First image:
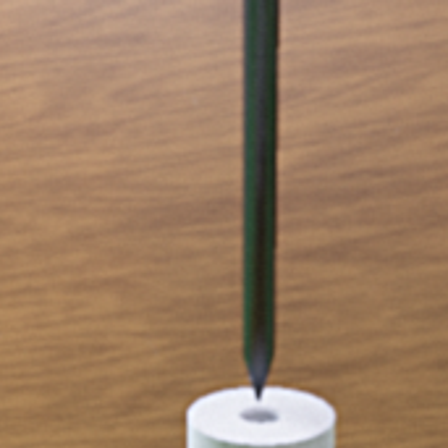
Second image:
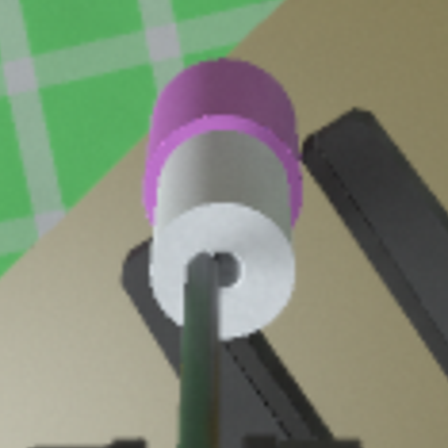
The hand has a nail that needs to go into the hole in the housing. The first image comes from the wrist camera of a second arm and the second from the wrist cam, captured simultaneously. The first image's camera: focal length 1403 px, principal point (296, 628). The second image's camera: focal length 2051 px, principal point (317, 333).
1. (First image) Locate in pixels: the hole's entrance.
(261, 414)

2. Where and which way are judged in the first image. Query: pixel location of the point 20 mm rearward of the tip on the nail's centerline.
(259, 184)

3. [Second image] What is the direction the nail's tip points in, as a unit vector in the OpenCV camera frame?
[-0.04, -0.39, 0.92]

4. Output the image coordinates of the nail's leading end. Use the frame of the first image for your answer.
(258, 400)

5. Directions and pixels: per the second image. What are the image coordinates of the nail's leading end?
(203, 252)

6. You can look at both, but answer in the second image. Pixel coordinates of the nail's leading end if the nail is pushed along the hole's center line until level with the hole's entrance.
(203, 251)

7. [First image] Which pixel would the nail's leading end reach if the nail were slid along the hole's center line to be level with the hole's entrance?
(258, 404)

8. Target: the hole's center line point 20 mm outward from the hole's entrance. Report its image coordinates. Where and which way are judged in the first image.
(262, 195)

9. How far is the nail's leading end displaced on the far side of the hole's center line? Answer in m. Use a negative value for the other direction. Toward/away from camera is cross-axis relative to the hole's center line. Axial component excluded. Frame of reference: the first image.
0.0027

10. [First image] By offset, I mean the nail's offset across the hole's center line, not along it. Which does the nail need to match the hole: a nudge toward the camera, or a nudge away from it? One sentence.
It needs a nudge toward the camera.

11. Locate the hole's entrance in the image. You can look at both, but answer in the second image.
(222, 271)

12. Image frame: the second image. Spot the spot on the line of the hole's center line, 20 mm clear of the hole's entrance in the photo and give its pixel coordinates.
(221, 357)

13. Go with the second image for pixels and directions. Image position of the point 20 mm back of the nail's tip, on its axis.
(201, 336)

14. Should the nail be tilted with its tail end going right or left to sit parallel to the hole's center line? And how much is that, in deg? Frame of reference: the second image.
0°

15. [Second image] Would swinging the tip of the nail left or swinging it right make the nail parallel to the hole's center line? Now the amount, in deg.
0°
